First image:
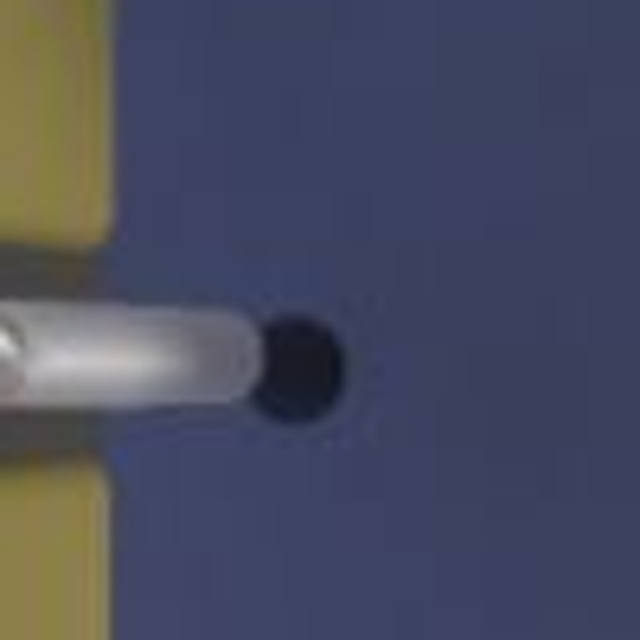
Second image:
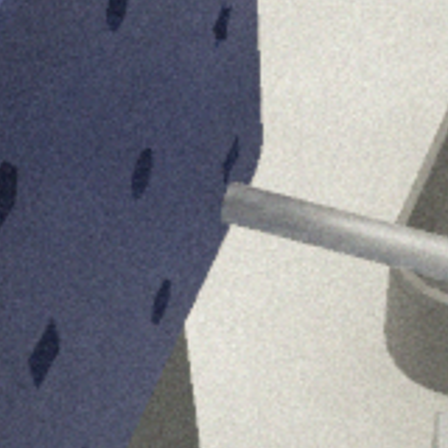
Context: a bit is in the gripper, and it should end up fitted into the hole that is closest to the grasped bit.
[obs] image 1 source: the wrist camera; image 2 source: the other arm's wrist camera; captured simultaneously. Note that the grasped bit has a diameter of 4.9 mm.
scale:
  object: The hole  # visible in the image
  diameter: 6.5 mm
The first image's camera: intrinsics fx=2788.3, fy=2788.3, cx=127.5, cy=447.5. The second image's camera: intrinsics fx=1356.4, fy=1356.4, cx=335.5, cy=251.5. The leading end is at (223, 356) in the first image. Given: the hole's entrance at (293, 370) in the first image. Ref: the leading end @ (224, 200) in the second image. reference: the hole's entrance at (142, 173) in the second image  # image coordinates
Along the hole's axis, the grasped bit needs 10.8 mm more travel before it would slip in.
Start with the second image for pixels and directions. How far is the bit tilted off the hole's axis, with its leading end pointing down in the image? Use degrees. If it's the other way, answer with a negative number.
0

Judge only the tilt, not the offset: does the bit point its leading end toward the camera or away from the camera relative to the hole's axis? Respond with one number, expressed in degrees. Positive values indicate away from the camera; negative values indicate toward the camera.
0

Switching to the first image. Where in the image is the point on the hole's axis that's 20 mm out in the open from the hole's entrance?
(158, 371)

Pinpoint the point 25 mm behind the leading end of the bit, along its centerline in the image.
(23, 354)

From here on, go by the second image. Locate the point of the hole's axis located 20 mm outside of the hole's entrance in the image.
(300, 215)

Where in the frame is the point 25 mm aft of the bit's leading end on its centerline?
(429, 254)

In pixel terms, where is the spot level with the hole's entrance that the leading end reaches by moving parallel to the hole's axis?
(139, 178)

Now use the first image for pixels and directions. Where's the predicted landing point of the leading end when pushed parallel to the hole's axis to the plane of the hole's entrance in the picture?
(292, 357)
